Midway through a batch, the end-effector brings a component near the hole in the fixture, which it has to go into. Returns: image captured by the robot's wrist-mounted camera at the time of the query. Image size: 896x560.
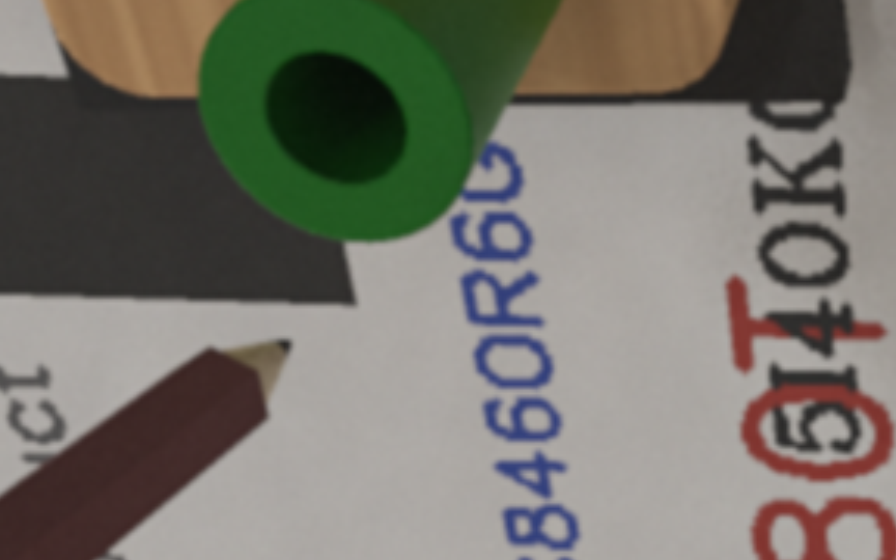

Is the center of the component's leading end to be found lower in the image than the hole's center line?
Yes

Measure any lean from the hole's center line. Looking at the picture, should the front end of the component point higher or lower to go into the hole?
higher

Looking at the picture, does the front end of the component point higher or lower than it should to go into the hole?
lower

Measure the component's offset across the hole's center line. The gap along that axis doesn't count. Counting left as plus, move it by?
4.1 mm
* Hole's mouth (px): [336, 120]
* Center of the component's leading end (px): [287, 343]
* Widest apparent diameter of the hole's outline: 152 px
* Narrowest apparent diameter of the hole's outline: 118 px
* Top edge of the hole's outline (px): [317, 52]
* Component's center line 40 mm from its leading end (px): [55, 522]
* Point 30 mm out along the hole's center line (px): [247, 251]
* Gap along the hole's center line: 38.1 mm
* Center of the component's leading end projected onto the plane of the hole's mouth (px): [393, 166]
